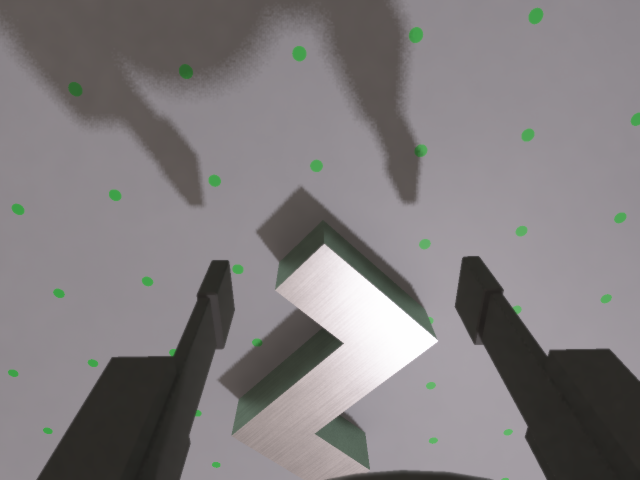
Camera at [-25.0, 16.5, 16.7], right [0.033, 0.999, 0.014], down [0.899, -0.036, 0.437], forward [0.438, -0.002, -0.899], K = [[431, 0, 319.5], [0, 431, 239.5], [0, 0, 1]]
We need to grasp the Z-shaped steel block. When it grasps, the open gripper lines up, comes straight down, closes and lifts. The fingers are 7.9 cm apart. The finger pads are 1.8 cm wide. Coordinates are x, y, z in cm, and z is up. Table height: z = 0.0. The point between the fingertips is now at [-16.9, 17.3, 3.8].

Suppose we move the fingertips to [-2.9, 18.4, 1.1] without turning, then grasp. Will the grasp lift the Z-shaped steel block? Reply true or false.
false
